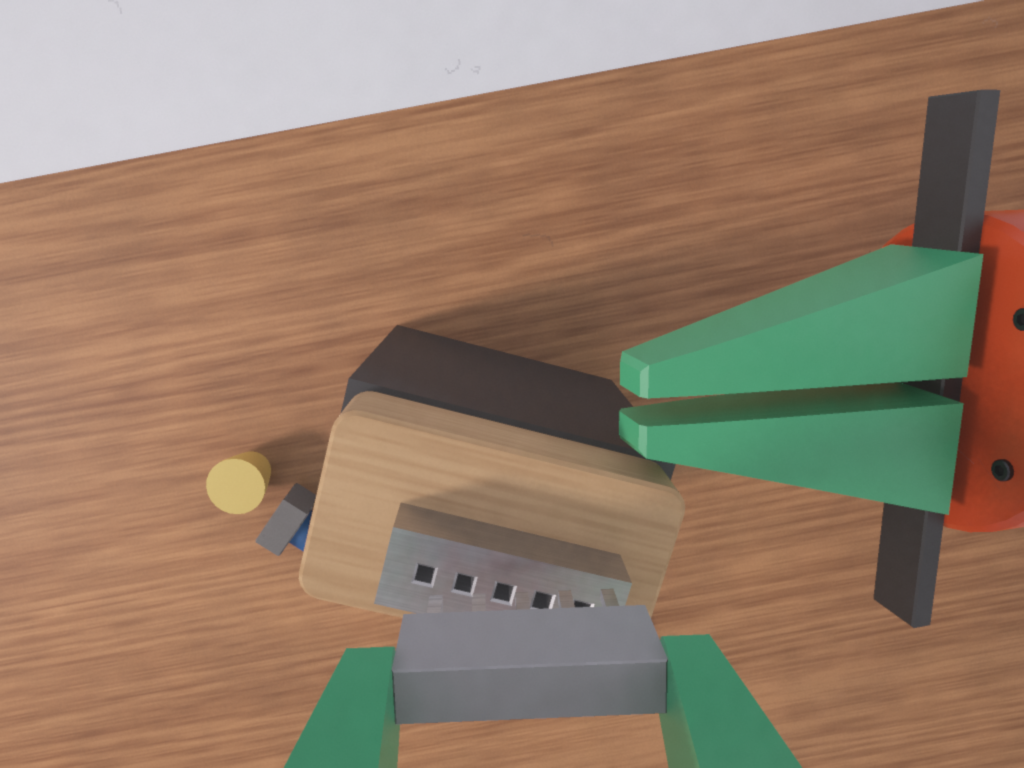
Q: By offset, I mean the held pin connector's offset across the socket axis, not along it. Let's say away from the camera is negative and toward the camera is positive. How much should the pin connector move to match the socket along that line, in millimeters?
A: -2.9 mm

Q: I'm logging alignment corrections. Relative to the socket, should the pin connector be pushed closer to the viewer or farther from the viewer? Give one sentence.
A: It should be pushed farther from the viewer.

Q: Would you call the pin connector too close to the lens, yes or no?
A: Yes

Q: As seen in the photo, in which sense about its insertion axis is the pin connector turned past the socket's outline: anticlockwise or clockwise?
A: anticlockwise

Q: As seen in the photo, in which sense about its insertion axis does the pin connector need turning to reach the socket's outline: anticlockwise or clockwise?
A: clockwise

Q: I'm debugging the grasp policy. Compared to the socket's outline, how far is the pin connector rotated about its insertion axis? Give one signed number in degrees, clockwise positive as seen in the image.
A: -16°

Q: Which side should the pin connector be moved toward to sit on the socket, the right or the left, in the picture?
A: left
